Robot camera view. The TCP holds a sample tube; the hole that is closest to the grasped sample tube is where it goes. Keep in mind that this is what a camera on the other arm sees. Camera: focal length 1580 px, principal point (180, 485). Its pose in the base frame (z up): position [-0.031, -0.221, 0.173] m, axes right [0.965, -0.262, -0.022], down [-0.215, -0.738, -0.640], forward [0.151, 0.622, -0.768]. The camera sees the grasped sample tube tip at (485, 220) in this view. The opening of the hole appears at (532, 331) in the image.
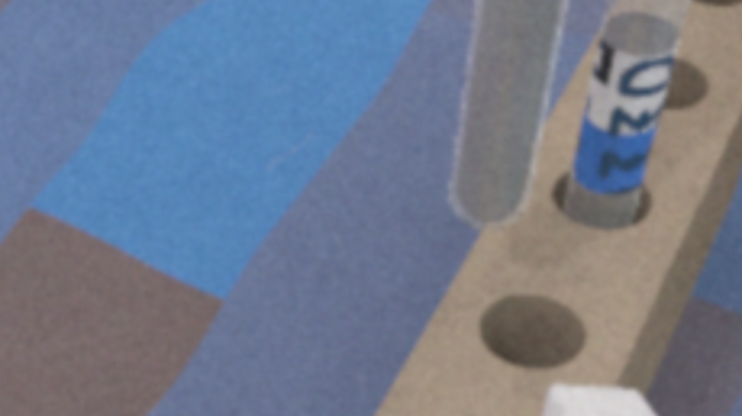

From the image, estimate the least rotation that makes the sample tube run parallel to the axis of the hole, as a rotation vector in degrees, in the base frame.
[0, 0, 0]

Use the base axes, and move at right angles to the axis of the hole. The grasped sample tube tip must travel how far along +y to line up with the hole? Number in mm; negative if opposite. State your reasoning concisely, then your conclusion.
Move right ≈ 7.5 mm, along [0.87, -0.50, 0.00]
Move farther from the camera ≈ -2.3 mm, along [0.50, 0.87, 0.00]
y: 7.5 × -0.5 + -2.3 × 0.87 = -5.8 mm
=> -5.8

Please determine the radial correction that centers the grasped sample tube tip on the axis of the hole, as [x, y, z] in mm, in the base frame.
[5.4, -5.7, 0.0]

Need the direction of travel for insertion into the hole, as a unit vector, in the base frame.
[0.00, 0.00, -1.00]

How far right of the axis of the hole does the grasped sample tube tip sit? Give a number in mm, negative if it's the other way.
-7.5

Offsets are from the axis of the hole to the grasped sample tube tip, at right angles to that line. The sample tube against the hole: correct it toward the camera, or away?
toward the camera

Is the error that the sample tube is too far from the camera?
Yes

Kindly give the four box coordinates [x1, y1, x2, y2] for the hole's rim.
[478, 294, 586, 369]

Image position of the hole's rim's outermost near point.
(526, 368)

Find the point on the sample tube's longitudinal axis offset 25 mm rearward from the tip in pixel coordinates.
(516, 30)

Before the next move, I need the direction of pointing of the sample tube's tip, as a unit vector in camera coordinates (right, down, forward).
[0.02, 0.64, 0.77]

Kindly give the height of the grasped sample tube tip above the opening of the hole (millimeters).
13.5 mm

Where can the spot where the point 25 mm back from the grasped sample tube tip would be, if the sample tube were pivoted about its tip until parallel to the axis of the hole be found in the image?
(516, 30)

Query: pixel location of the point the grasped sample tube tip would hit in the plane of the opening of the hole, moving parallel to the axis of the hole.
(470, 307)
